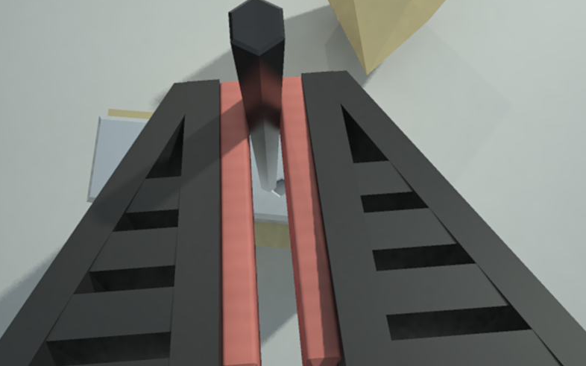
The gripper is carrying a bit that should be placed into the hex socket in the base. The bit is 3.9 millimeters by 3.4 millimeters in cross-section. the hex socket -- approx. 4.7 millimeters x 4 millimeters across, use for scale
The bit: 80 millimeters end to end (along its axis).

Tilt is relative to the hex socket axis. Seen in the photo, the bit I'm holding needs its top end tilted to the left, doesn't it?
Yes
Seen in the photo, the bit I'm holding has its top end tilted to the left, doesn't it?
No
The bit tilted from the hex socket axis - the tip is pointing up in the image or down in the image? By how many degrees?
0°
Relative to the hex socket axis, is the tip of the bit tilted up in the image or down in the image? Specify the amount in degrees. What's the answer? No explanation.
0°
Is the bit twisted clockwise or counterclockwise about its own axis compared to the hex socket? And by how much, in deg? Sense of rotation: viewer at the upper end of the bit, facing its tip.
Counterclockwise, 10°
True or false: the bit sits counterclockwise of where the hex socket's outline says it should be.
True.
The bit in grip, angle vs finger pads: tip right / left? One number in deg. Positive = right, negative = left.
0
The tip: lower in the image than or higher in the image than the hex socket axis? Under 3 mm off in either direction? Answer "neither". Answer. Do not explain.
neither
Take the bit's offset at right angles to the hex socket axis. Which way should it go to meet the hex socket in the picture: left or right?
Right
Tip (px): [268, 184]
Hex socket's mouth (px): [281, 187]
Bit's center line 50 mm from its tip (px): [264, 134]
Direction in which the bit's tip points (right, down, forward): [0.00, 0.12, 0.99]
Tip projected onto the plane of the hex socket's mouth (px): [273, 192]
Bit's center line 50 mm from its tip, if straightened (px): [236, 133]
